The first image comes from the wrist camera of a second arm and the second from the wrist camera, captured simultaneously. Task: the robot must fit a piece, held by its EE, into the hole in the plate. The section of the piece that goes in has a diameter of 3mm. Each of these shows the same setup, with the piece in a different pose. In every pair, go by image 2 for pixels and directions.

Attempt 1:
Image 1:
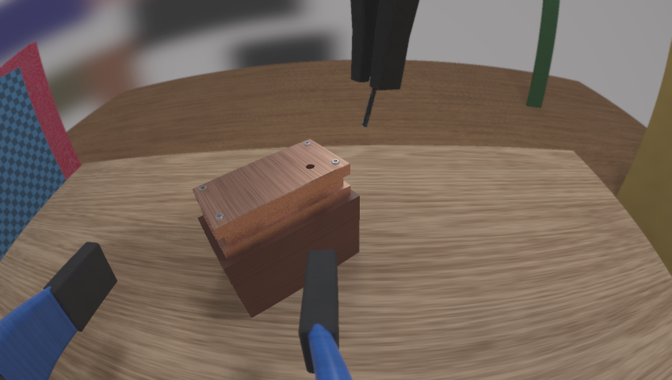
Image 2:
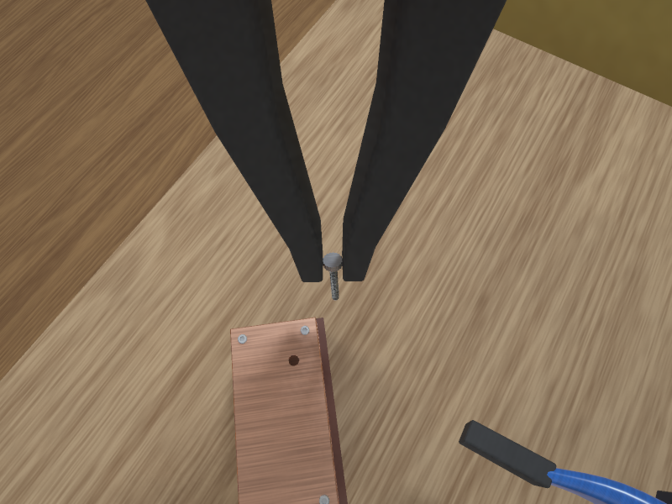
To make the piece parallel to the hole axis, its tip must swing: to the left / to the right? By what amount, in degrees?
Left, 3.0°
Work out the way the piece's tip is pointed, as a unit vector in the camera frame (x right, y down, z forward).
[0.04, 0.65, 0.76]

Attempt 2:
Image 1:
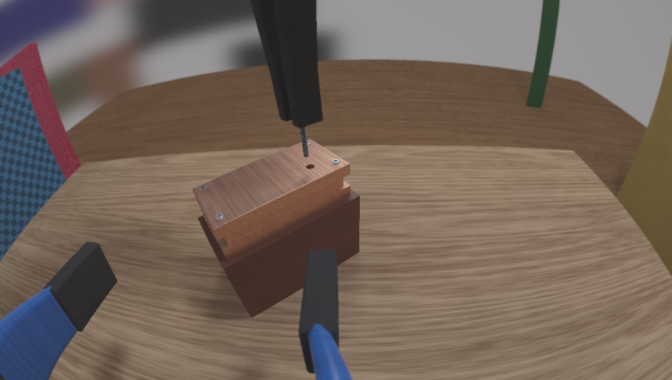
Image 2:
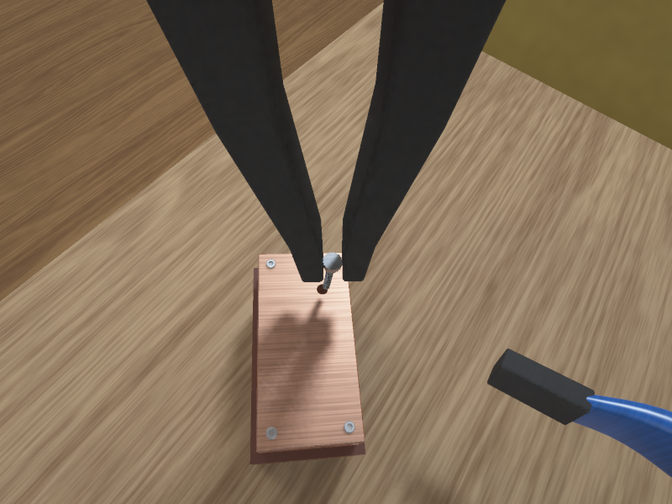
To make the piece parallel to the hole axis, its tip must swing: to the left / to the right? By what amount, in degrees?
Right, 0.6°
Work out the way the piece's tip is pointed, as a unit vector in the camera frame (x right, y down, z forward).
[-0.12, 0.46, 0.88]

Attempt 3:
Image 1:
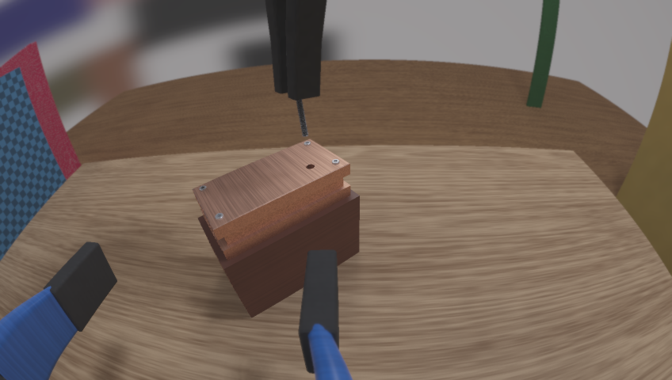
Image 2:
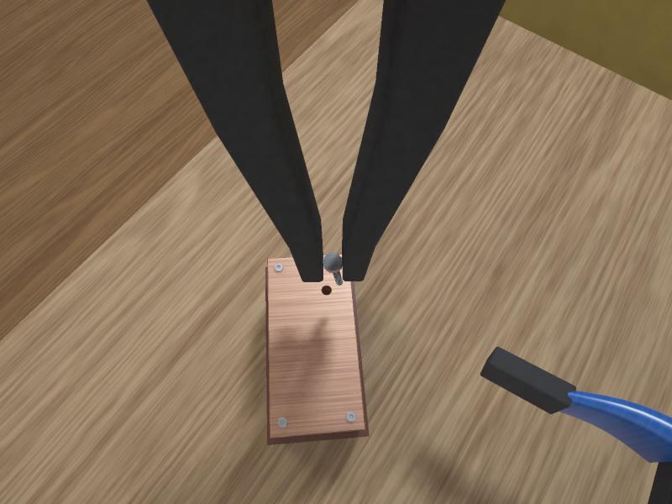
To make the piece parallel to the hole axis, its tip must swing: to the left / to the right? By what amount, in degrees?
Left, 8.6°
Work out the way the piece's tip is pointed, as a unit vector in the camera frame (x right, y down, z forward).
[0.11, 0.38, 0.92]

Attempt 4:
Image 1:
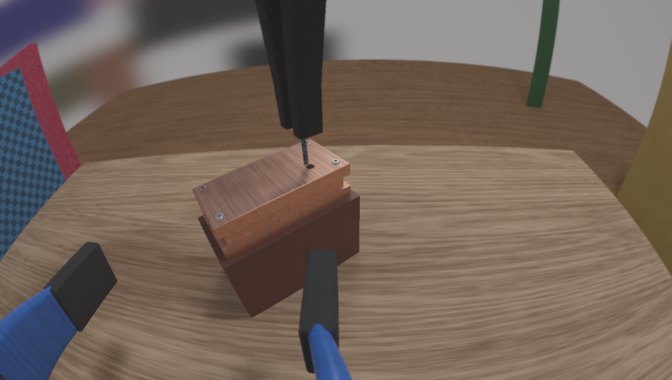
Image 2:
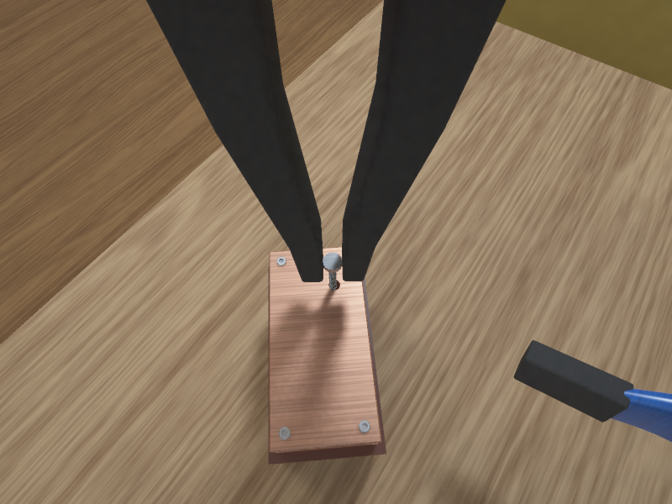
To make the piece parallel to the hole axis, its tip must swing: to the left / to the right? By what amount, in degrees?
0.0°
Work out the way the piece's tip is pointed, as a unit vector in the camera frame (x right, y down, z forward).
[0.00, 0.46, 0.89]

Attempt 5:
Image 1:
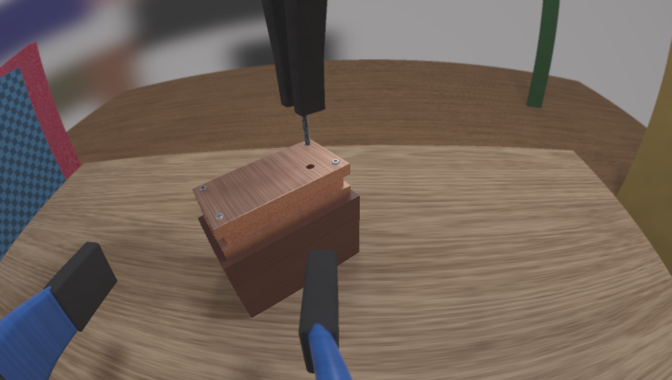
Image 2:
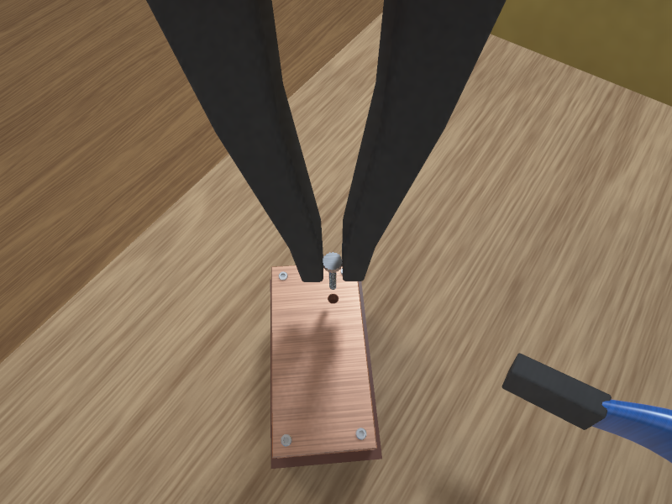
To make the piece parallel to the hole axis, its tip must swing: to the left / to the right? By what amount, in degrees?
0.0°
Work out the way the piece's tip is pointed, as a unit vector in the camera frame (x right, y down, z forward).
[0.00, 0.46, 0.89]
